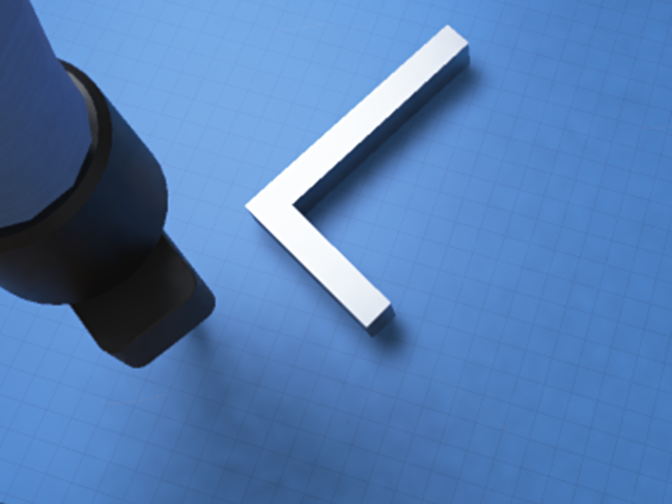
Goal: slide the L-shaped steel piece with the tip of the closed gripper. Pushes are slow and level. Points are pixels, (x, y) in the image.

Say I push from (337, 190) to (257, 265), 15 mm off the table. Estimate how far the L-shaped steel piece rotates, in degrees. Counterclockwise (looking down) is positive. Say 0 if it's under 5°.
0
